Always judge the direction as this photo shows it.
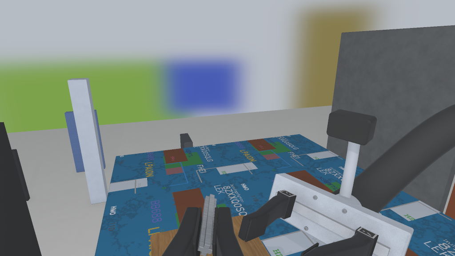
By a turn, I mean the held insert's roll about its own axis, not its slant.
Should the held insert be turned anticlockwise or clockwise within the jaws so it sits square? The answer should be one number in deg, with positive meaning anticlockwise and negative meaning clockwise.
20
